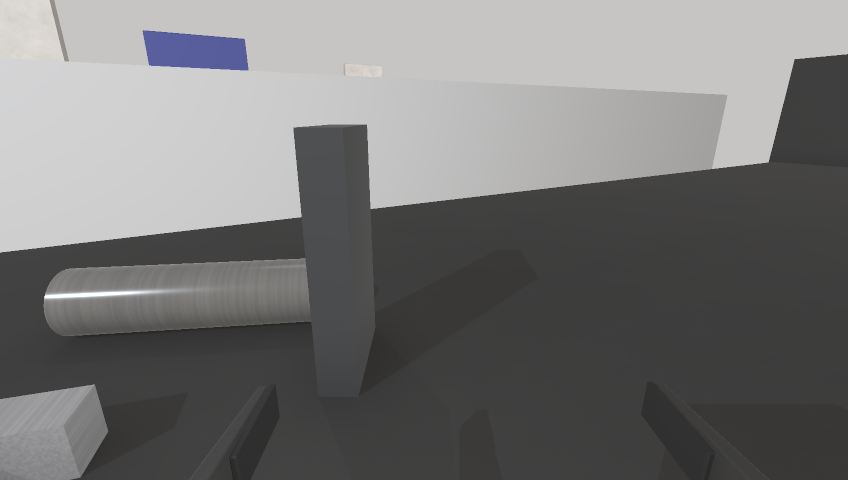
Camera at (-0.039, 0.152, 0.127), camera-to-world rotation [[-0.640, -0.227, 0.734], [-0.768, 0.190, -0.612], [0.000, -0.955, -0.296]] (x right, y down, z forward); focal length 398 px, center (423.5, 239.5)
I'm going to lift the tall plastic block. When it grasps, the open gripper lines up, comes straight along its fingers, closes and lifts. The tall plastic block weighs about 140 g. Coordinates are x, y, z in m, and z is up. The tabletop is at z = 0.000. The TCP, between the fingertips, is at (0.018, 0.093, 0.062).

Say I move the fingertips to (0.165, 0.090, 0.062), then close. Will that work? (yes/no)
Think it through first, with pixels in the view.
Open fingertips: (179, 248) and (350, 247)
Their height above the table: 0.062 m
Way in: a finger hits the tall plastic block at (338, 265).
Answer: no
